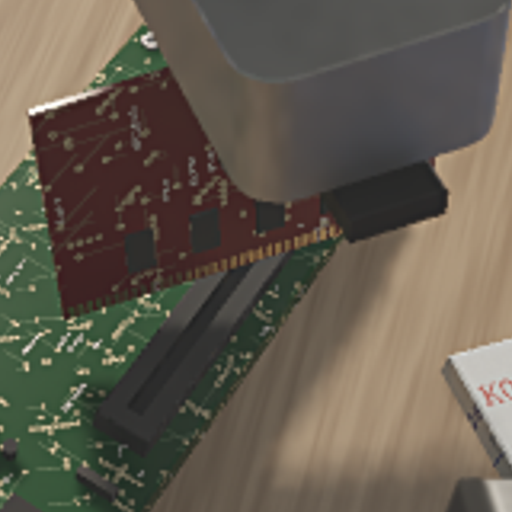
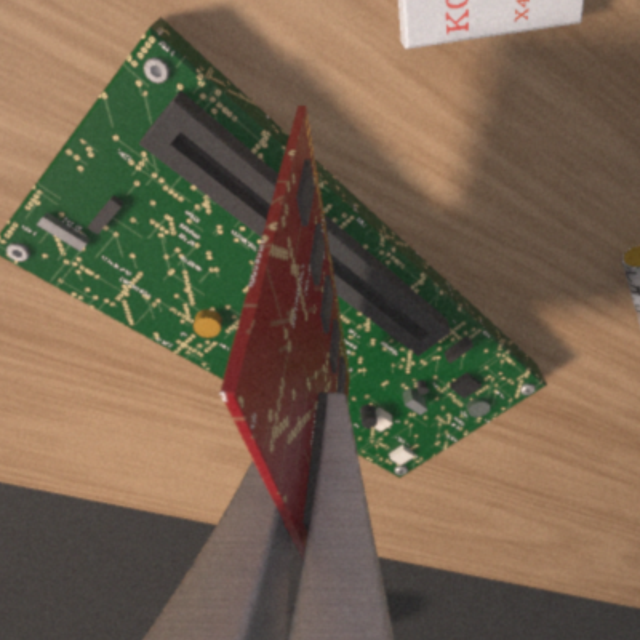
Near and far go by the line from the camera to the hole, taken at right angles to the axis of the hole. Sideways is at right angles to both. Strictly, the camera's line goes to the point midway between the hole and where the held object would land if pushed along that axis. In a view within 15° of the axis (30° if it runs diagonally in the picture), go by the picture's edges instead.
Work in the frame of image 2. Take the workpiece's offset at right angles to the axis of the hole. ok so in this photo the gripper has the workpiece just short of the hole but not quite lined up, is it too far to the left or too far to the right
too far to the right
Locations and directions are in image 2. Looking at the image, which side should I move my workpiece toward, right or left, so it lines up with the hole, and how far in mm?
Left, 2.0 mm
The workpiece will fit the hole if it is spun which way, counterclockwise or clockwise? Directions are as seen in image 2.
counterclockwise
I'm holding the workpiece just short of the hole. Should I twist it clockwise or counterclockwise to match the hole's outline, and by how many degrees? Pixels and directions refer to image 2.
Counterclockwise, 39 degrees.
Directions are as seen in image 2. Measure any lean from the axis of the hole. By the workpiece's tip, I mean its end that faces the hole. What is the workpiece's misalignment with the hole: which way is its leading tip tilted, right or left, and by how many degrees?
Right, 8 degrees
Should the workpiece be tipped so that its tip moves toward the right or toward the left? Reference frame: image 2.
Its tip should move toward the left.
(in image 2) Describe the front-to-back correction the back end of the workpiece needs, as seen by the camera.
Leaning toward the camera
